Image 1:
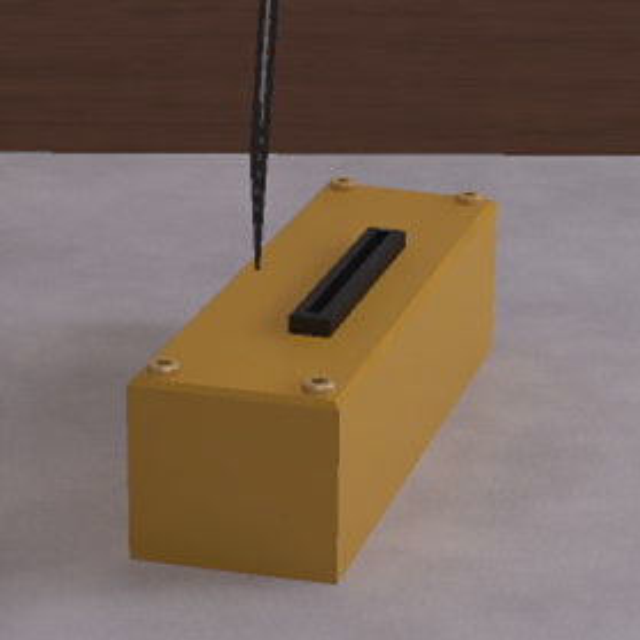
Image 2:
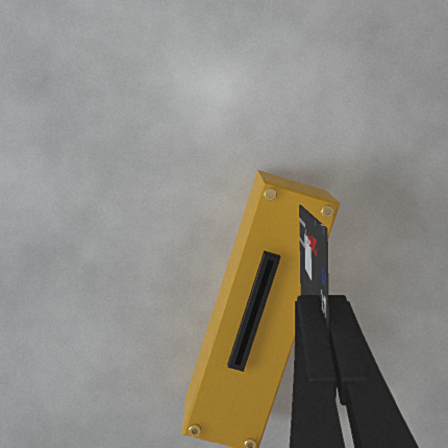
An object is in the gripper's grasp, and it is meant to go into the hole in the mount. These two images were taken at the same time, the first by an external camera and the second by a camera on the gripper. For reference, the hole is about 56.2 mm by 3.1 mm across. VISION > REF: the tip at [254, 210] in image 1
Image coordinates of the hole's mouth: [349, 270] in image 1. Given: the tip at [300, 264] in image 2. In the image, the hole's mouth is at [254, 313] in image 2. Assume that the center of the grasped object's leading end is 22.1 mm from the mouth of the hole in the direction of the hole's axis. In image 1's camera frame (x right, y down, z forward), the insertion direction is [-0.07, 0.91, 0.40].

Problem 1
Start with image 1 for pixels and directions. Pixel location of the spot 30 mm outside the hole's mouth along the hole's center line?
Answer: [352, 128]
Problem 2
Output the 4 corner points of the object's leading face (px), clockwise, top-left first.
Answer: [249, 157], [254, 158], [259, 267], [254, 267]
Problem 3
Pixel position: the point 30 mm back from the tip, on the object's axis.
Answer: [264, 61]
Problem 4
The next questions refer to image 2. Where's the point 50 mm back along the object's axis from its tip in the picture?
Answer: [313, 290]
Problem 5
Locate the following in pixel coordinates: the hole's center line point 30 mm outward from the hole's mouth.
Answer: [258, 339]
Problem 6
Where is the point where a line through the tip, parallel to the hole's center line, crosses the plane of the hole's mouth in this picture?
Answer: [294, 250]
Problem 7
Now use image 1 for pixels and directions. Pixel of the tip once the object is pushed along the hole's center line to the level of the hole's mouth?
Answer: [254, 319]
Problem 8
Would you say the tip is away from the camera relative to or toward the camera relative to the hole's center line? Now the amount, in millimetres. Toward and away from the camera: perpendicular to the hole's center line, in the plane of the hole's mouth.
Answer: Toward, 32.0 mm
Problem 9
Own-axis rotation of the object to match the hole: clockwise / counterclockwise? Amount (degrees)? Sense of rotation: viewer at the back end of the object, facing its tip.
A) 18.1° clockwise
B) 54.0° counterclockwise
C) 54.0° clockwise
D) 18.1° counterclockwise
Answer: A
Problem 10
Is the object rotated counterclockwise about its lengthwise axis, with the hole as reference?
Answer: Yes
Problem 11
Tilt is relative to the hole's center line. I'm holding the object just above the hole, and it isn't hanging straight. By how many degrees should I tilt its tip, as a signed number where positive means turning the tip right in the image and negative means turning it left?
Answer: 3.5°
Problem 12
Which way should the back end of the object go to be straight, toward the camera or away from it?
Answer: Away from the camera, by 6.6°.
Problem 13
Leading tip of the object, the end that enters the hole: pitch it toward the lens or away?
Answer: Toward the lens
